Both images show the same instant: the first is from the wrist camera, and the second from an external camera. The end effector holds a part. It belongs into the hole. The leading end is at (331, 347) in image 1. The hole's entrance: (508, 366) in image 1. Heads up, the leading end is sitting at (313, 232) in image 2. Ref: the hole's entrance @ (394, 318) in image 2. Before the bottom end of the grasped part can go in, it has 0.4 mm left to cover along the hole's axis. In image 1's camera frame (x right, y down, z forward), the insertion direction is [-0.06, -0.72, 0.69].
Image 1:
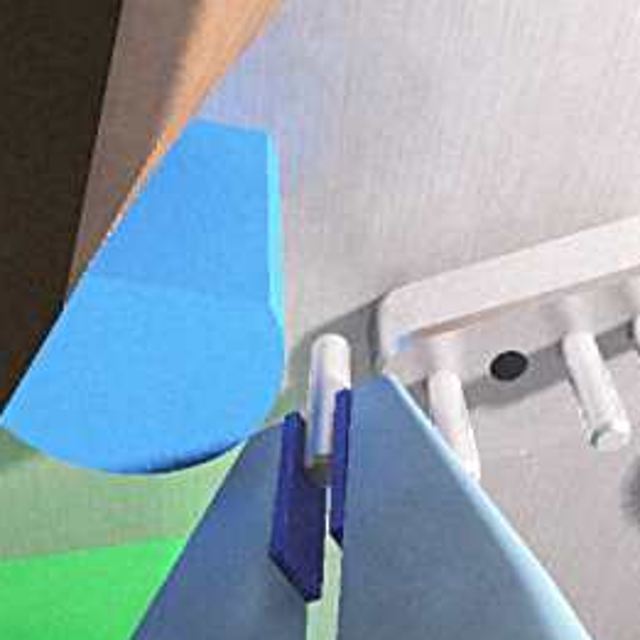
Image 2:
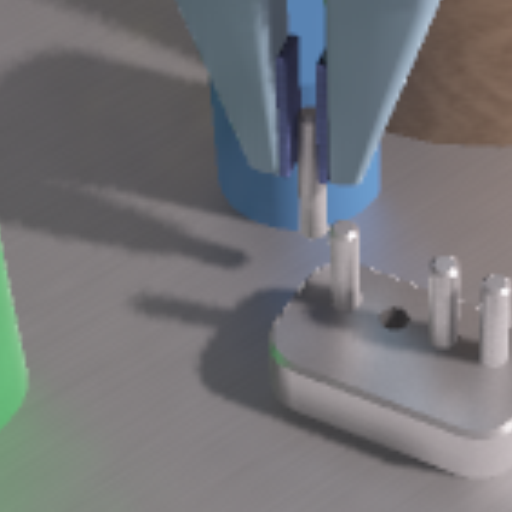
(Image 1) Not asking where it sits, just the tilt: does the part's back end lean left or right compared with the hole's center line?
left
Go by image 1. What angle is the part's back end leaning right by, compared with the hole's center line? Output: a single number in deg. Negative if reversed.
-3
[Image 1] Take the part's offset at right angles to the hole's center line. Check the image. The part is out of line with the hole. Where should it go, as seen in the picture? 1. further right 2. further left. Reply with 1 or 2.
1
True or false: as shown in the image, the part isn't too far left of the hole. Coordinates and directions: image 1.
False
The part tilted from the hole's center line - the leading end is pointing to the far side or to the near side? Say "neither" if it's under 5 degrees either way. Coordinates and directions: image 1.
far side
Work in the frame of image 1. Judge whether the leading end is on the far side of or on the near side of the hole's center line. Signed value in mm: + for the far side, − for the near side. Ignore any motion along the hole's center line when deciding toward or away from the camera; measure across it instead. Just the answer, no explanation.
-10
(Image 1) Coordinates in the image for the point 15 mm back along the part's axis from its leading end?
(327, 409)
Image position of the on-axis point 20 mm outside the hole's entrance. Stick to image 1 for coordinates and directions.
(536, 461)
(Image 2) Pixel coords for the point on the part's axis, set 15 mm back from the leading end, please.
(312, 170)
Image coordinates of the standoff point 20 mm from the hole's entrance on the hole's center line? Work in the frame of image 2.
(393, 244)
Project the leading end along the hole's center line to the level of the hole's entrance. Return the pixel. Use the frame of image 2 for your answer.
(313, 234)
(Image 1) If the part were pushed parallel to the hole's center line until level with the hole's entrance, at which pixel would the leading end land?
(330, 346)
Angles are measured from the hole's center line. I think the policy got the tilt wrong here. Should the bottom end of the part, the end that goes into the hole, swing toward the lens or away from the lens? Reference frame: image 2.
away
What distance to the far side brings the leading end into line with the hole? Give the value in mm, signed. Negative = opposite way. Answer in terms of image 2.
-22
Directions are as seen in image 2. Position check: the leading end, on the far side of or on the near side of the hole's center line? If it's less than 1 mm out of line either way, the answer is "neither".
far side
